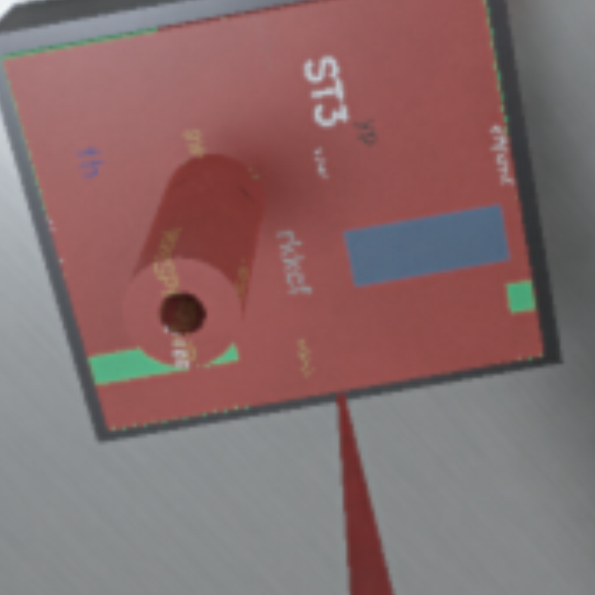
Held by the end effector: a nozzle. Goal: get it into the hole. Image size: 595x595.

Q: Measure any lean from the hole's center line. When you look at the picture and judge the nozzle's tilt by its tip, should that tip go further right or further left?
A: The tip should go further right.
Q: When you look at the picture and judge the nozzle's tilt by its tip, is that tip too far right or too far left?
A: The tip is too far left.
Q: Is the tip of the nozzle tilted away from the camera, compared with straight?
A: No
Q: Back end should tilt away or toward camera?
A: toward
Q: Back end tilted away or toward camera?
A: away
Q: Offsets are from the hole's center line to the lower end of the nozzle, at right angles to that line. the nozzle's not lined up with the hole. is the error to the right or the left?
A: to the right
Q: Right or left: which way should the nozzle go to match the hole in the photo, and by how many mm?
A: Left, 22.7 mm
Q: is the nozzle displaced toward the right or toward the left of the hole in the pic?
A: toward the right
